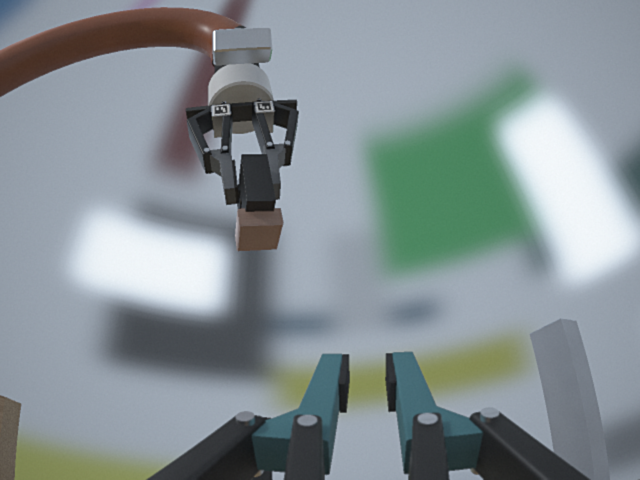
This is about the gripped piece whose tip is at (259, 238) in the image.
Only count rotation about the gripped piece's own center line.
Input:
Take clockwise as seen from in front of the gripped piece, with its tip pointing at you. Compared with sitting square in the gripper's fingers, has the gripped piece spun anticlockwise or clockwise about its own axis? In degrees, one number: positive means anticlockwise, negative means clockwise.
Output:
-6.8

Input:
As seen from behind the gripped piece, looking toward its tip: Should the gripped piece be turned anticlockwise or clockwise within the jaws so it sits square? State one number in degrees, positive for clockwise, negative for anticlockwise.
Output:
6.8
